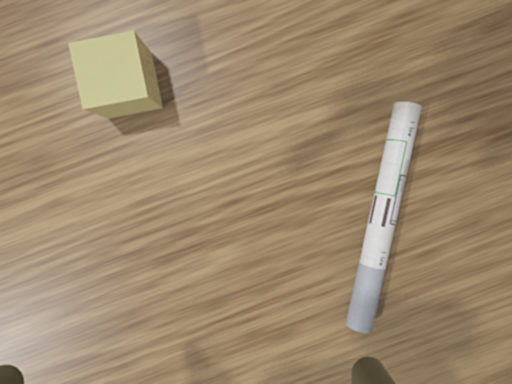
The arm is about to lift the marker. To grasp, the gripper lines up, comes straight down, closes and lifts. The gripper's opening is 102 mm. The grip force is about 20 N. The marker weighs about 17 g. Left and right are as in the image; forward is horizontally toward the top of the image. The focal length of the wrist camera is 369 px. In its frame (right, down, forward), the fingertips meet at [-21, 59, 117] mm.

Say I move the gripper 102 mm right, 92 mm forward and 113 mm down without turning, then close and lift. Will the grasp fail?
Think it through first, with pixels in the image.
Open fingertips: [300, 128] and [465, 127]
Their height above the table: 6 mm
Way in: clear.
The fingers overlap it by 10 mm from their tips.
Width at the pads: 15 mm
Once gripped, the pads press on it about 5° from head-on.
Weight: about 17 g
Center of mass: [382, 218], 57 mm horizontally from the middle of where it's gripped
The pads can hold that.
Answer: No.
